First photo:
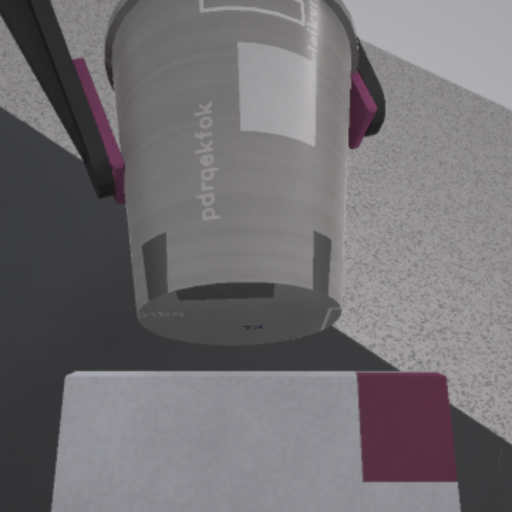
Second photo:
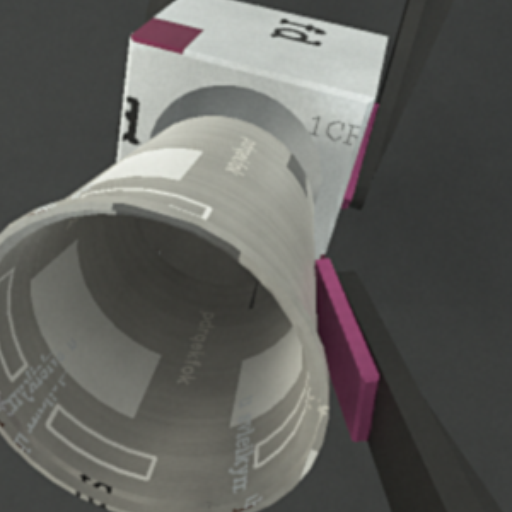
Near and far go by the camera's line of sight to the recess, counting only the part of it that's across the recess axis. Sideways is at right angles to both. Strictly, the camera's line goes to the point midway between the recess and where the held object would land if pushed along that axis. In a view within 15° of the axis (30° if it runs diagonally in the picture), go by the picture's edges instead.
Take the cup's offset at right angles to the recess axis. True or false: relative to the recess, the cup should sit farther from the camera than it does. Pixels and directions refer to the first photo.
True

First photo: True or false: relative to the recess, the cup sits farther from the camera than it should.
False

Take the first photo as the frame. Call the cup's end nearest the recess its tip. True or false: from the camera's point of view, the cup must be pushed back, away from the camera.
True

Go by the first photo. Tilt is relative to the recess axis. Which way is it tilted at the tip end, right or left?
right

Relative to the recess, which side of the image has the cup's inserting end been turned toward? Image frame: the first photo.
Right

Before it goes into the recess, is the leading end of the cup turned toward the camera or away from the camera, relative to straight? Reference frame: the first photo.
away

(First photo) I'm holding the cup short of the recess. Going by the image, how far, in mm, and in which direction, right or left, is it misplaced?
1.8 mm, left

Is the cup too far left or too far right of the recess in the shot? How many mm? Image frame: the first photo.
Left, 1.8 mm
